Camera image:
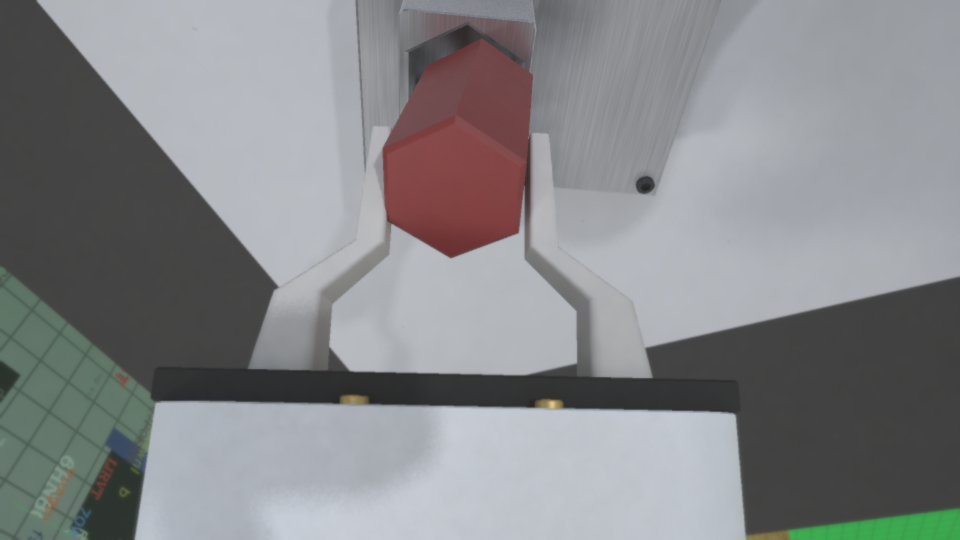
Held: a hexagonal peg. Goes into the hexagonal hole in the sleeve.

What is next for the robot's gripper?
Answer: Swing the hexagonal peg's rear end 4.8° to the right and 6.5° further from the camera, pivoting on its tip. Move the hexagonal peg 4 mm to the left. Then push it straight in.
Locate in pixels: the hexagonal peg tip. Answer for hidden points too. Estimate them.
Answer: [478, 98]
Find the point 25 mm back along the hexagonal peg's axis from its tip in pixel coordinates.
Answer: [468, 135]
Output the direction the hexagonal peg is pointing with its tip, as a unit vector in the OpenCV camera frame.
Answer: [0.08, -0.58, 0.81]
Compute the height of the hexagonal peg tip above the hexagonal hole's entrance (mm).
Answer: 4 mm
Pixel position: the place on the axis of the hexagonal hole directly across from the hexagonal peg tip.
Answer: [462, 96]
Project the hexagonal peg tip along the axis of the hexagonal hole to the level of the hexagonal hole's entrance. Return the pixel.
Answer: [479, 91]
